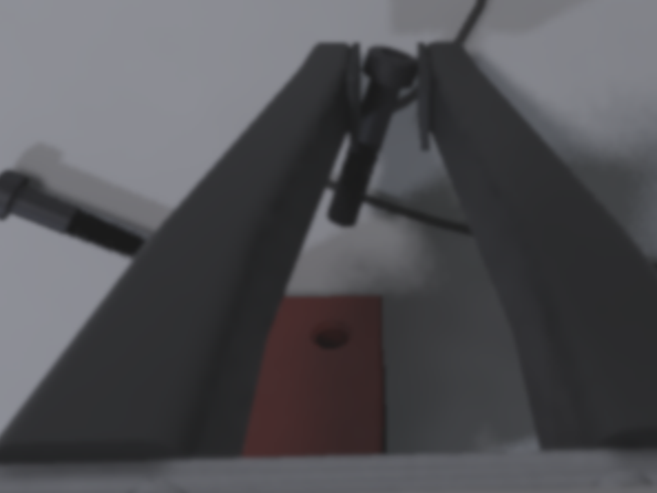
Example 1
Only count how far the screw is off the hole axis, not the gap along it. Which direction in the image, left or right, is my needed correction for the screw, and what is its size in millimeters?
Left, 3 mm

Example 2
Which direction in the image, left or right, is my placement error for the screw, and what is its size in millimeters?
Right, 3 mm

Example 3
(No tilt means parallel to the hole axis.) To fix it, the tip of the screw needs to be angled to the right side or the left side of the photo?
It needs to be angled to the right side.

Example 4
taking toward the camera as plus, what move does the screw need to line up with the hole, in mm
-3 mm

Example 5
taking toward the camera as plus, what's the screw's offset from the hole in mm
+3 mm
